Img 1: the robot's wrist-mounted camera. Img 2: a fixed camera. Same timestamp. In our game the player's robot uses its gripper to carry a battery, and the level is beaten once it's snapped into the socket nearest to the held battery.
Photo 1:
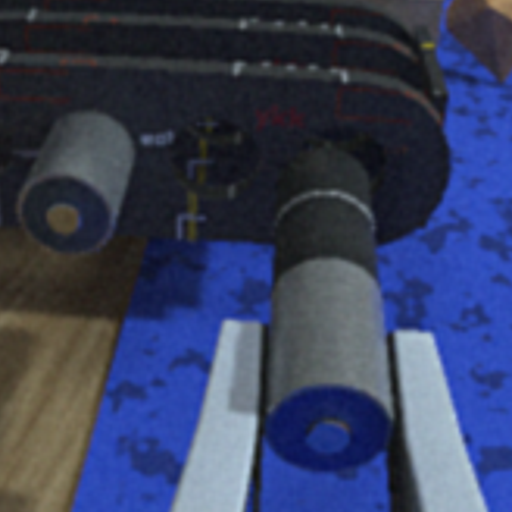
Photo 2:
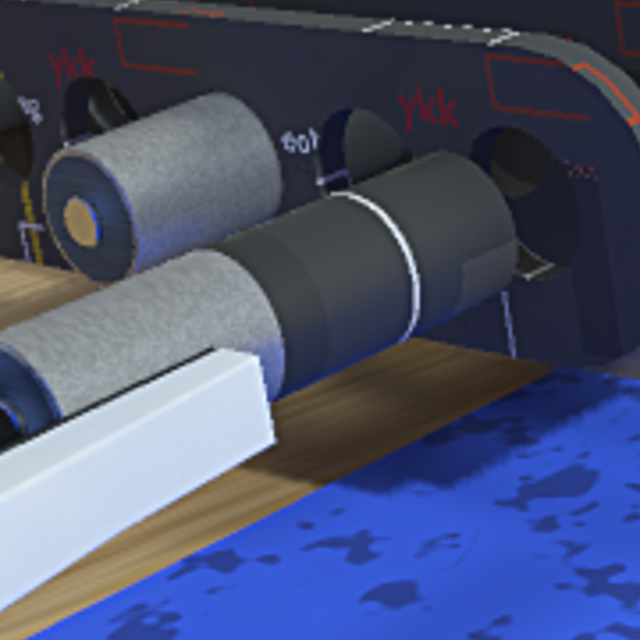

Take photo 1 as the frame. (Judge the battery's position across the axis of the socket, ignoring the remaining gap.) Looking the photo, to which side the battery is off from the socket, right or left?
Left

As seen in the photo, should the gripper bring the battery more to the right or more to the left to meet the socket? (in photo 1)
It should bring it more to the right.

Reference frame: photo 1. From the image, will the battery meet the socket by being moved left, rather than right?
No
